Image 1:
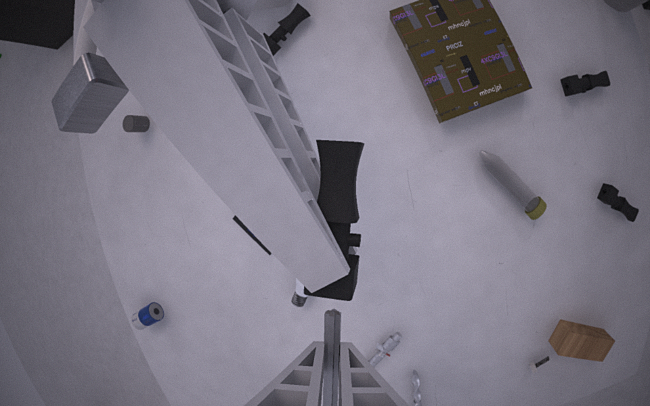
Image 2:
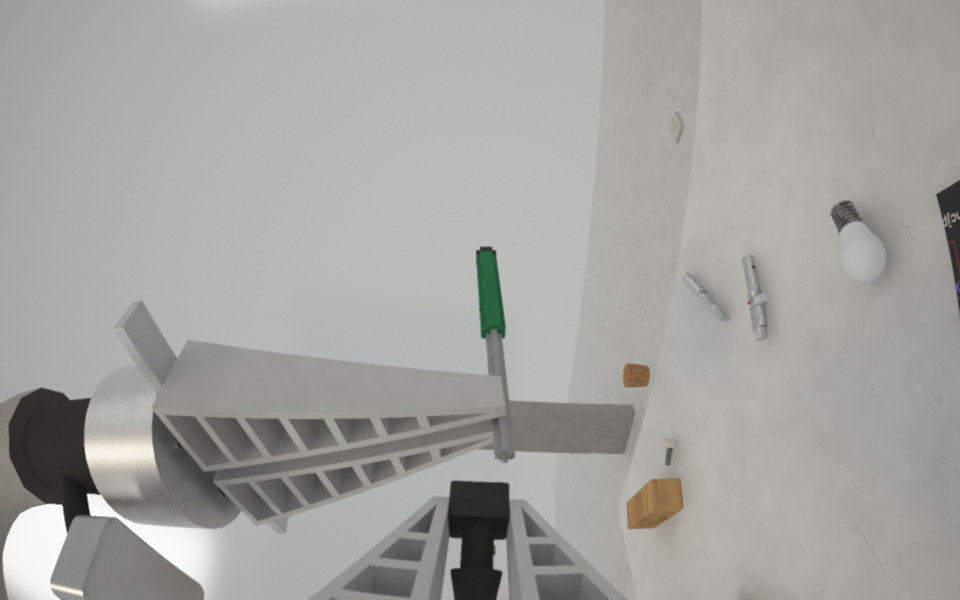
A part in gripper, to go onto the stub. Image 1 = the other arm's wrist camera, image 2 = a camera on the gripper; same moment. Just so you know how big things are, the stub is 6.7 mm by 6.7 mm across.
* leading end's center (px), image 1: (331, 288)
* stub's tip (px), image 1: (333, 310)
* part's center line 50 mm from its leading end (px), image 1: (340, 152)
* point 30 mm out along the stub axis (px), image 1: (334, 239)
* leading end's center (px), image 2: (479, 494)
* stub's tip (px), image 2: (505, 459)
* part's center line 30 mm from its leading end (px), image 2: (475, 586)
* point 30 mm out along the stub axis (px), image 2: (512, 541)
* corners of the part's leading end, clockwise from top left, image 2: (450, 479), (509, 481), (506, 507), (452, 505)
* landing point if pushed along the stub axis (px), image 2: (478, 461)
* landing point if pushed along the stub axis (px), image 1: (330, 319)
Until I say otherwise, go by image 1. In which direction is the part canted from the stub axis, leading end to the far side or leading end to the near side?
far side
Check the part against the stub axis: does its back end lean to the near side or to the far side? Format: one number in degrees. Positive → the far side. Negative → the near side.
-5
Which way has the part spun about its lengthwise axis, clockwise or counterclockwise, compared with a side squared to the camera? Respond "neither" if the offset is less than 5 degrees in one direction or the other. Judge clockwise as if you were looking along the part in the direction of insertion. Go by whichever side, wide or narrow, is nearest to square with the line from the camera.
clockwise
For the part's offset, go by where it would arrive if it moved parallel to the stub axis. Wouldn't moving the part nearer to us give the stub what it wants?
No
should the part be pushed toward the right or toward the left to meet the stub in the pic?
toward the right
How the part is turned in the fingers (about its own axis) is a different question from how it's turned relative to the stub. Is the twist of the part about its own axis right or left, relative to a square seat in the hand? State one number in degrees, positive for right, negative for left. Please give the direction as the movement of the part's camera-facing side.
0
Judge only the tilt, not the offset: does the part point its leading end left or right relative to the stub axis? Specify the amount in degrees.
left, 2 degrees
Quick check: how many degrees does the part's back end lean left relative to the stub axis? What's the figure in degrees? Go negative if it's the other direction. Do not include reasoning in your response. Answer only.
-2
